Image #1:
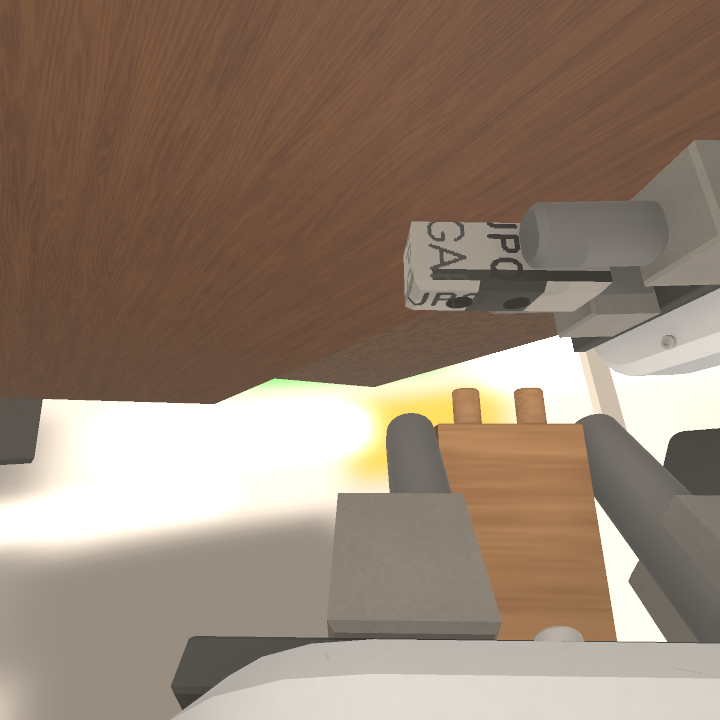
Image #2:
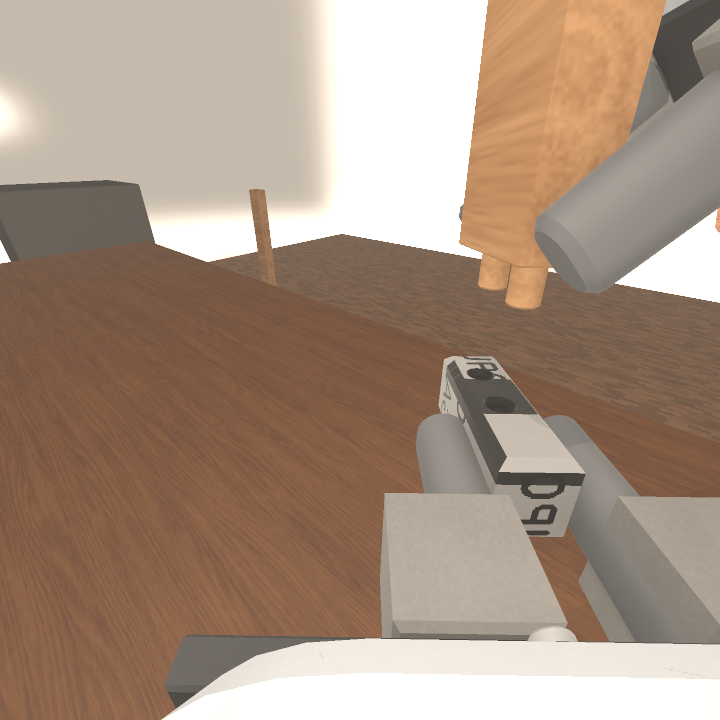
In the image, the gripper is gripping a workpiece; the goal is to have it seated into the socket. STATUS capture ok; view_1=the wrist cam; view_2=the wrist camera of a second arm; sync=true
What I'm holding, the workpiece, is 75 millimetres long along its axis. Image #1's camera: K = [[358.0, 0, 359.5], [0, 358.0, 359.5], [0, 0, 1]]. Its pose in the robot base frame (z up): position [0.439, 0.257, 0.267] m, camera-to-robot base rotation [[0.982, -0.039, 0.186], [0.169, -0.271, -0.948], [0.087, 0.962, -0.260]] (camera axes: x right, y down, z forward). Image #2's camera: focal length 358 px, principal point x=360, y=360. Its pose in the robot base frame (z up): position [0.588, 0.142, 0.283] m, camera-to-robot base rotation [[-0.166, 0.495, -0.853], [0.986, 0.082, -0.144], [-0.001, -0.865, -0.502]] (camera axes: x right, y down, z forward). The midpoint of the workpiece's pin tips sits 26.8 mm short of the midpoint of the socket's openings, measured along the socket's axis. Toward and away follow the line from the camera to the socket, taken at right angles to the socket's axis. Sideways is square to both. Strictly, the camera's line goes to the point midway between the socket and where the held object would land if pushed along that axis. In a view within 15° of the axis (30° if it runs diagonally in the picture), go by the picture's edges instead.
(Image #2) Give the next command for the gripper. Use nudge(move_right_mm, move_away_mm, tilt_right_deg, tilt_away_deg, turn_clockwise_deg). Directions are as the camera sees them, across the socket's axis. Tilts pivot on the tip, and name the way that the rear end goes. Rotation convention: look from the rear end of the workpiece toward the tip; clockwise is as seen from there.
nudge(0.2, 0.1, 0, 0, 4)
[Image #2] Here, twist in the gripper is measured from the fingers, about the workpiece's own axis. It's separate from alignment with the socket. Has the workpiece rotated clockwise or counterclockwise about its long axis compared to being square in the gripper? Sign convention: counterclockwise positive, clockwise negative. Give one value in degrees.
3
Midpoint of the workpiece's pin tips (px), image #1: x=496, y=389
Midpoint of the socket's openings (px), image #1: x=487, y=303
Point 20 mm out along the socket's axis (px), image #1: x=494, y=366
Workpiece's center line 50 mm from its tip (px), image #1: x=515, y=587
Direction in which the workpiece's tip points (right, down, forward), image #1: [0.01, -0.96, 0.27]
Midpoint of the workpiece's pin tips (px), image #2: x=505, y=295
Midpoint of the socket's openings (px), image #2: x=489, y=388
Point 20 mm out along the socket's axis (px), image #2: x=501, y=321
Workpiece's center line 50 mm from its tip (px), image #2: x=551, y=44
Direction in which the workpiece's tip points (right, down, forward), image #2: [-0.01, 0.91, 0.42]
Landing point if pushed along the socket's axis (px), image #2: x=488, y=388
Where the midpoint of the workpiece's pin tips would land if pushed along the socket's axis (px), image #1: x=487, y=303
